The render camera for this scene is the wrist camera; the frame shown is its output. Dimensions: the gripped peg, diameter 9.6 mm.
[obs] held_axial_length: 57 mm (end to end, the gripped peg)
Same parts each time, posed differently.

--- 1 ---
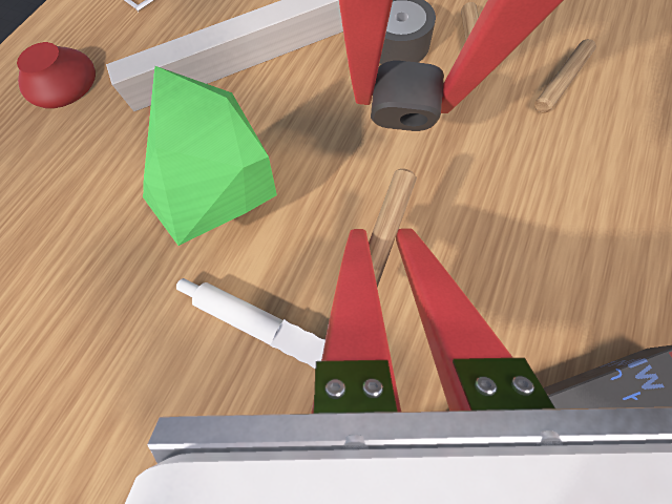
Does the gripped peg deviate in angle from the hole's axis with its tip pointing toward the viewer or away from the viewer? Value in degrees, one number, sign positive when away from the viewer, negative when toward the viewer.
3
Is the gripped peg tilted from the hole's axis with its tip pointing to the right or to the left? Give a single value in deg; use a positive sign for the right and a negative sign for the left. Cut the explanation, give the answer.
14
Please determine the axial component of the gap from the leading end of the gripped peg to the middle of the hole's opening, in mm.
20.6 mm

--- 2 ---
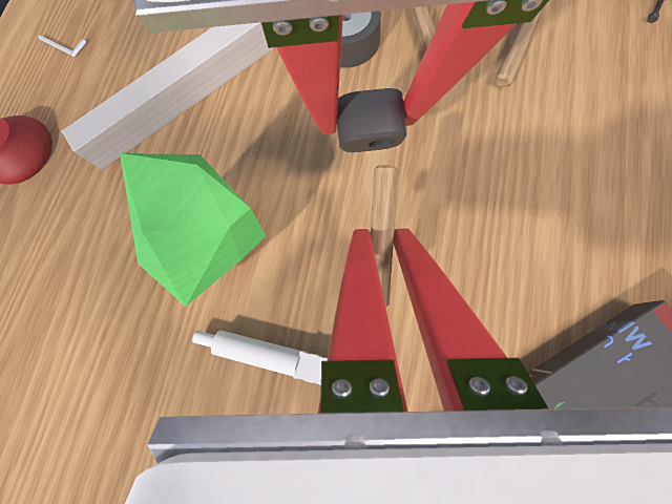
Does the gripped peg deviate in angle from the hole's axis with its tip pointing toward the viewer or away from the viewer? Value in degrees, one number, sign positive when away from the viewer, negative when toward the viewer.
-4
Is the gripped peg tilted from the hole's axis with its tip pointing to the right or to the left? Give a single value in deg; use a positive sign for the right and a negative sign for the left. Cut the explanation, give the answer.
10
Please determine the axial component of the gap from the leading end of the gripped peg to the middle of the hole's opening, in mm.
10.8 mm

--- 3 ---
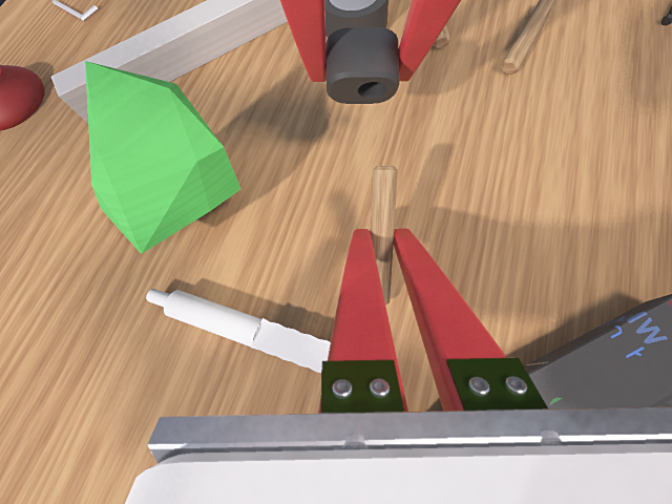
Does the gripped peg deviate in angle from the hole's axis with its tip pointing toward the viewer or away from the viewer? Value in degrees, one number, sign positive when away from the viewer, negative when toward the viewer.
-21
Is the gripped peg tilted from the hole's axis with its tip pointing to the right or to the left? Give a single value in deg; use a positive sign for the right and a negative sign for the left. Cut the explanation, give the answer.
4
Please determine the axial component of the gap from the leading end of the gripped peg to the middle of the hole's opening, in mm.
28.7 mm

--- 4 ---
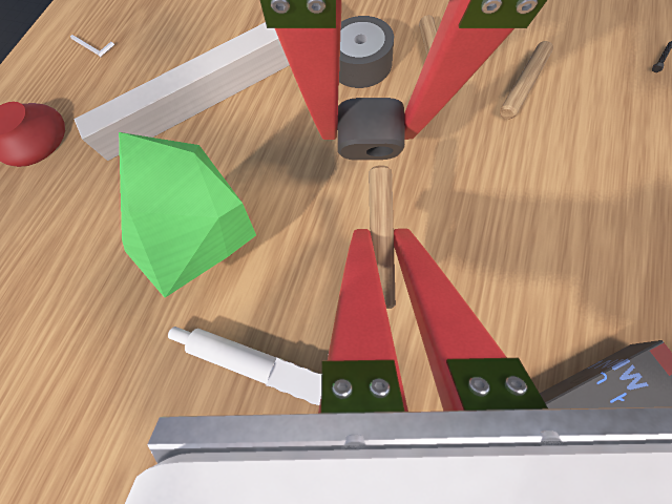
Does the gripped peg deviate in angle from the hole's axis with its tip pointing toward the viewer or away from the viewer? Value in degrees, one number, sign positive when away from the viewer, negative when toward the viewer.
0
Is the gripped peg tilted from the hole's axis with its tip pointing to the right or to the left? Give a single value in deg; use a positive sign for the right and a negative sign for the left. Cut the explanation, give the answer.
0
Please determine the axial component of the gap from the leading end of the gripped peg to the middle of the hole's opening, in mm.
7.0 mm

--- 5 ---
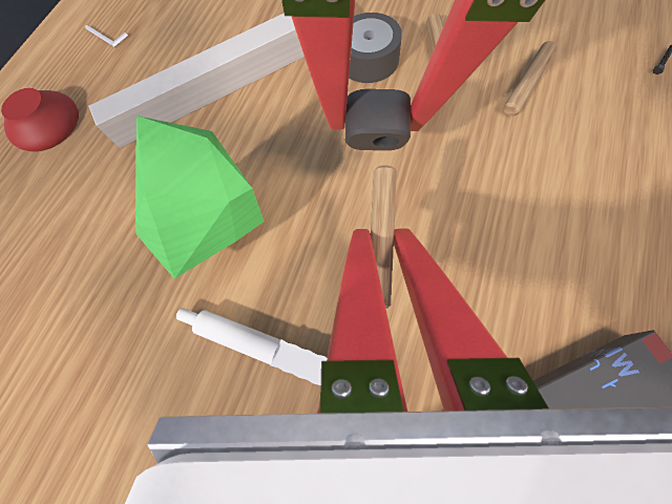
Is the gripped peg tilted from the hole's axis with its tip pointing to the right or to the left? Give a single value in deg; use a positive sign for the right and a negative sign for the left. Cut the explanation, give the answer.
2
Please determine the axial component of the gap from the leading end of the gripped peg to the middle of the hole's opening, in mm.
13.2 mm

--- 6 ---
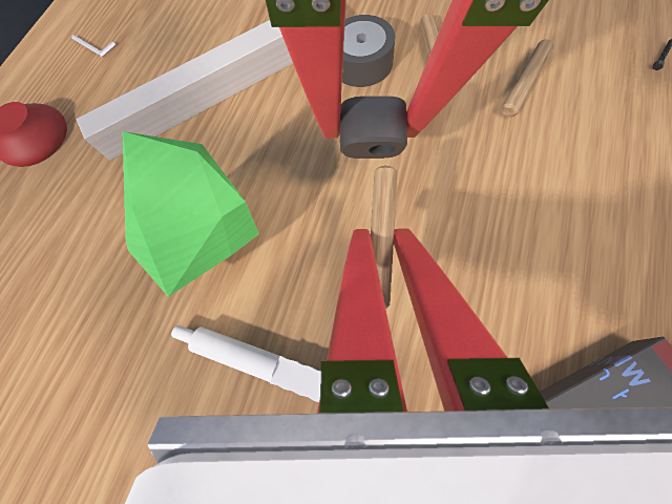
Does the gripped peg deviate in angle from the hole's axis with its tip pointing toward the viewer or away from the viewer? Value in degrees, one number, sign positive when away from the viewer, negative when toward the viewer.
2
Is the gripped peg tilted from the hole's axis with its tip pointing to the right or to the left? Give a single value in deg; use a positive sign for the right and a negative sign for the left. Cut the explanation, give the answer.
5
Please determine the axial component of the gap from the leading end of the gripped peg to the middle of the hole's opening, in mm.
8.0 mm

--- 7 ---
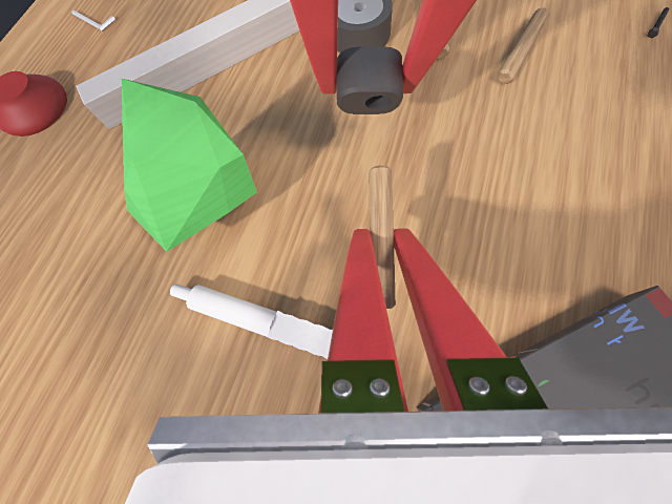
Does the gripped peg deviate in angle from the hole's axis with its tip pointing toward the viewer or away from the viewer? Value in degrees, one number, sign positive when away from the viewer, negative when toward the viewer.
0
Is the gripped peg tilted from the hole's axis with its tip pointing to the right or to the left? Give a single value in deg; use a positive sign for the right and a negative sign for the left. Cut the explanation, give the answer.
0
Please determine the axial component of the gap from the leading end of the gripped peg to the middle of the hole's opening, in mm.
28.3 mm

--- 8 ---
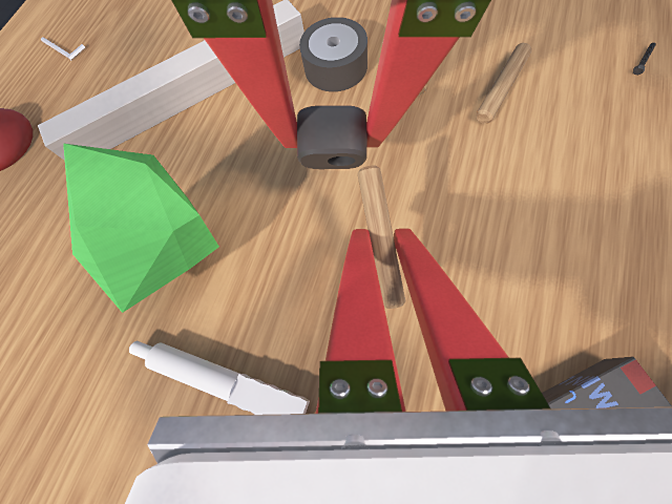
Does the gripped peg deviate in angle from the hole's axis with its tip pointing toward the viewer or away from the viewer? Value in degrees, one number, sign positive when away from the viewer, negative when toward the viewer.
-6
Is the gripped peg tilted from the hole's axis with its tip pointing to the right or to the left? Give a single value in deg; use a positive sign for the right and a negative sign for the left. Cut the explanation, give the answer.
-10
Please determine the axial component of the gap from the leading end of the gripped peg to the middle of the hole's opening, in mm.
2.0 mm
